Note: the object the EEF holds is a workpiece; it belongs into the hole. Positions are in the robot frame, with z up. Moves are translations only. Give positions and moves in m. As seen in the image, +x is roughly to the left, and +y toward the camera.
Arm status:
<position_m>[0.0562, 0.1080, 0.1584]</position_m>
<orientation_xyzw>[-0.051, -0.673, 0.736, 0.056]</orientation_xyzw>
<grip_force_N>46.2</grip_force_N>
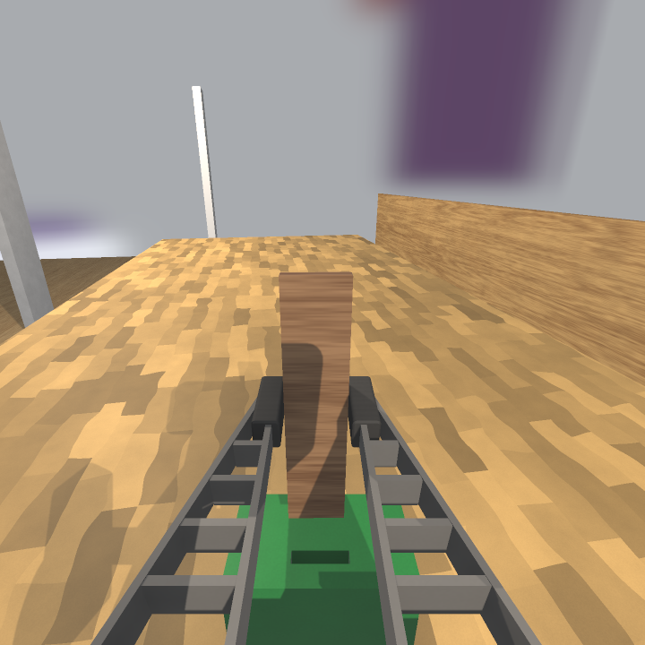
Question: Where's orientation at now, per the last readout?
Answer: [-0.051, -0.673, 0.736, 0.056]
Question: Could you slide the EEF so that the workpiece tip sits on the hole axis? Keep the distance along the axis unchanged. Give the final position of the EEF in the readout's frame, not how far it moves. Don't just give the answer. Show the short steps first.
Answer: Now at [0.0562, 0.1080, 0.1584]
Move by [-0.0004, 0.0079, 0.0000]
x: 0.0562 - 0.0004 = 0.0558
y: 0.1080 + 0.0079 = 0.1159
z: 0.1584 + 0.0000 = 0.1584
Final answer: [0.0558, 0.1159, 0.1584]
